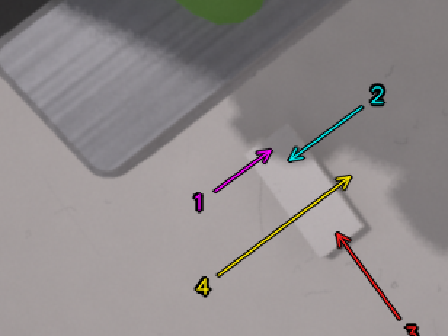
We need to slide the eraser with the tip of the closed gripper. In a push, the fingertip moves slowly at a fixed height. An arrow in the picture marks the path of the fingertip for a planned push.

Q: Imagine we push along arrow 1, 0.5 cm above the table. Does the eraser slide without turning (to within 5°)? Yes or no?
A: No

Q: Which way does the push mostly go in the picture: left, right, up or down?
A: right

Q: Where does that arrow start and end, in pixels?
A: From [215, 191] to [270, 150]
